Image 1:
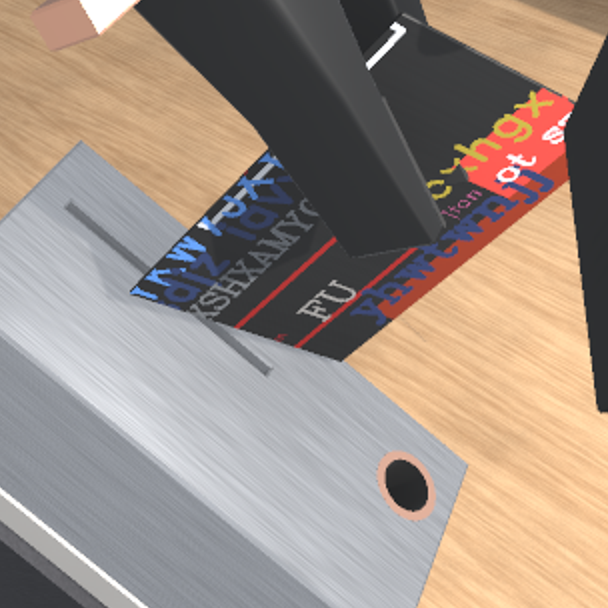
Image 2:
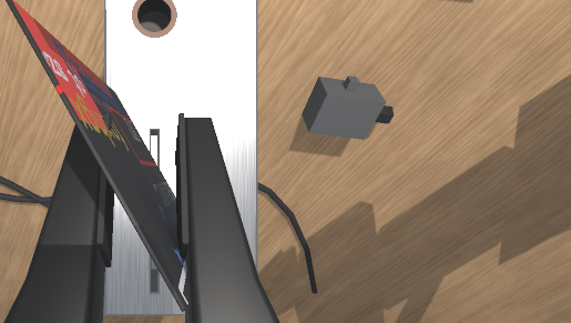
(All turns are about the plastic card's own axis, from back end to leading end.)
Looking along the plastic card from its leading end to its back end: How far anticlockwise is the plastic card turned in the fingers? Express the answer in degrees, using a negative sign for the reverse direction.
-30.1

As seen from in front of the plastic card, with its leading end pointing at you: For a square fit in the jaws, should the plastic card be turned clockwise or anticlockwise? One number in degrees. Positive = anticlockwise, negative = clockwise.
30.1

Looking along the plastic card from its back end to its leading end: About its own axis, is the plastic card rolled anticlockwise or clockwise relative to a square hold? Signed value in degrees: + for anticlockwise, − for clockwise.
30.1
